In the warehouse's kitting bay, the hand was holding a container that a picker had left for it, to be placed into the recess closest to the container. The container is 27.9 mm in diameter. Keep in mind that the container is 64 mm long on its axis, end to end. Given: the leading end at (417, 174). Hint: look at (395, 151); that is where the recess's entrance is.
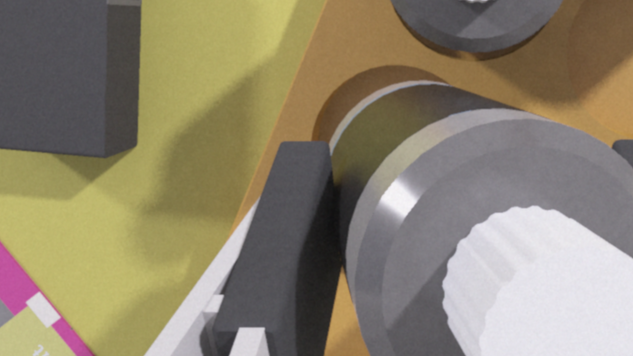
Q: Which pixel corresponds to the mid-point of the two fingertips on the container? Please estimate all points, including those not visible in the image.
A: (469, 203)
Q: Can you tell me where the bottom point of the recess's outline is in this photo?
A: (396, 234)
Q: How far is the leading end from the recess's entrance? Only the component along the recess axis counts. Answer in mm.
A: Unclear when looking along the axis: about 36 to 53 mm. A side view would settle it.
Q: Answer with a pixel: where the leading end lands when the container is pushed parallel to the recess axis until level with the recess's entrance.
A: (431, 134)
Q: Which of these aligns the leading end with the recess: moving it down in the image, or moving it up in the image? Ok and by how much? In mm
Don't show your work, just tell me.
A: Down, 3.4 mm
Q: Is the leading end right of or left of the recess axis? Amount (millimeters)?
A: Right, 7.1 mm
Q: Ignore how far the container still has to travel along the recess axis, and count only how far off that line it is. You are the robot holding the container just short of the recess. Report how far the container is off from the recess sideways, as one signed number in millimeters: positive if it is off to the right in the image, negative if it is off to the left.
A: +7.1 mm
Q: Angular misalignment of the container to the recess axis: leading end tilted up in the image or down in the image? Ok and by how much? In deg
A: Down, 0.3 degrees
